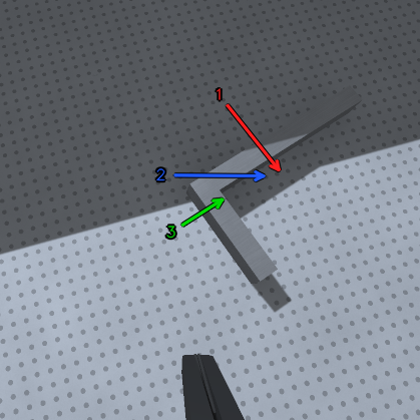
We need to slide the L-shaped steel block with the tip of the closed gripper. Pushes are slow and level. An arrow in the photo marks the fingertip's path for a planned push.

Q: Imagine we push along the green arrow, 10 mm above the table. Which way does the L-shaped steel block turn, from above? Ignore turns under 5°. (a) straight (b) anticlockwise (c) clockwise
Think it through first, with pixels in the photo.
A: The push goes from (182, 224) to (222, 199).
In the photo, it goes mostly right.
The center of mass is at (262, 172).
The push's line passes through the center of mass.
Pushing right, through the center of mass, slides it with almost no turn.
Answer: a
